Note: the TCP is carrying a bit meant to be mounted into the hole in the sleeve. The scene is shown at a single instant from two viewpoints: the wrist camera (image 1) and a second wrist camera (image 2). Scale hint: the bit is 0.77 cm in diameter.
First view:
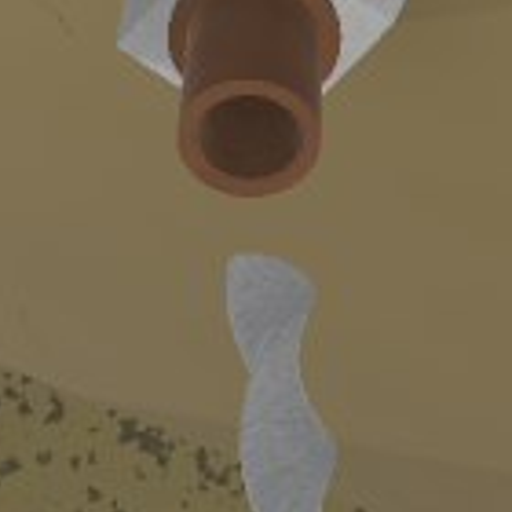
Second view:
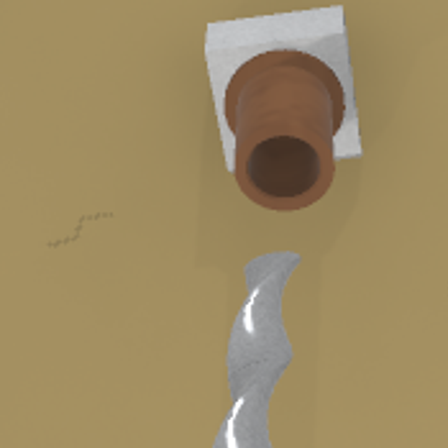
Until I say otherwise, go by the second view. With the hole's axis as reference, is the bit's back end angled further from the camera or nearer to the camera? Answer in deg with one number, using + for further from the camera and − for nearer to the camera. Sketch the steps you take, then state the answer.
If it were straight, the bit would be seen about 35° from end-on
It's seen about 38° from end-on
Its back end leans 38 - 35 = 3° further from the camera, so its leading end points nearer to the camera
So: +3
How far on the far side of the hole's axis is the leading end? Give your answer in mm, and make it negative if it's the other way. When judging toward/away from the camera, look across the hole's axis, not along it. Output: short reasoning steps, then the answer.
The second view: leading end at (272,264), hole at (284,168)
The first view: leading end at (267,272), hole at (248,139)
Let g be the gap along the axis, d the offset away from the second view's camera, and s the offset to the right in the second view
s ≈ -1.5 mm
In the second view it looks 12.1 mm out along the axis: 0.52 g + 0.86 d + 0.01 s = 12.1
In the first view it looks 11.6 mm out along the axis: 0.58 g - 0.58 d - 0.57 s = 11.6
Solving: g = 20.3 mm, d = 1.8 mm
So: +1.8
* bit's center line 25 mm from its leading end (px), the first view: (290,476)
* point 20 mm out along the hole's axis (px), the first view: (241,270)
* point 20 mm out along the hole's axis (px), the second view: (284,250)
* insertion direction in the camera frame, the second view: [0.03, -0.48, 0.88]
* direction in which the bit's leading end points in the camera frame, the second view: [0.11, -0.53, 0.84]
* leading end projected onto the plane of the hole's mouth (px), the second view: (273,179)
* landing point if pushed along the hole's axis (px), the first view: (273,138)
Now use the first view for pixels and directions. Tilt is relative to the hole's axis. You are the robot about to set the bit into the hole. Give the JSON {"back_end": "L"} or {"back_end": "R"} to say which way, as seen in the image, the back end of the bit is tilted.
{"back_end": "R"}
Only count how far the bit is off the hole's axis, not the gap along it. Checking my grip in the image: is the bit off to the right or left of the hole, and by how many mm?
Right, 2.3 mm
